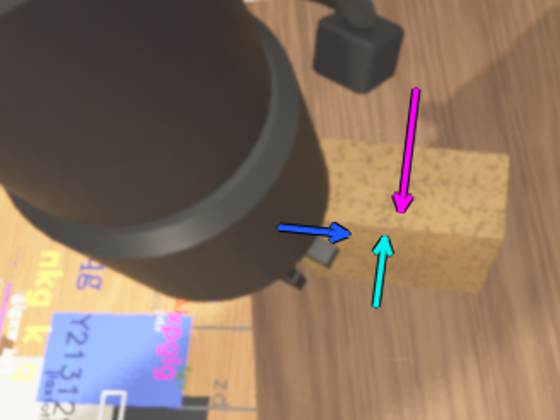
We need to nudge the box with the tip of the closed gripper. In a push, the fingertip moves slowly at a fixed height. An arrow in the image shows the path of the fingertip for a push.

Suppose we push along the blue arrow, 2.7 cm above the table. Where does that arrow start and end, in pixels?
From [280, 227] to [346, 234]

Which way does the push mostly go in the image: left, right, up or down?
right

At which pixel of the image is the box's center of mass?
[397, 225]

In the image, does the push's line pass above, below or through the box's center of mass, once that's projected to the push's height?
Through it

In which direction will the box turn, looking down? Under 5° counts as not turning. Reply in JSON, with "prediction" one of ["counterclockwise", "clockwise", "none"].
{"prediction": "none"}
